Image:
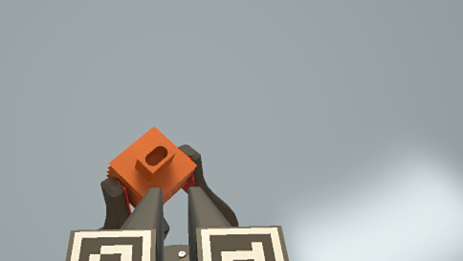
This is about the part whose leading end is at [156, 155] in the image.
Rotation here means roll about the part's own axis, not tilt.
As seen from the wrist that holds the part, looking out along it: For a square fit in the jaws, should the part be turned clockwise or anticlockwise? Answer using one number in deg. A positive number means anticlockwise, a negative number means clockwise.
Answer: 16
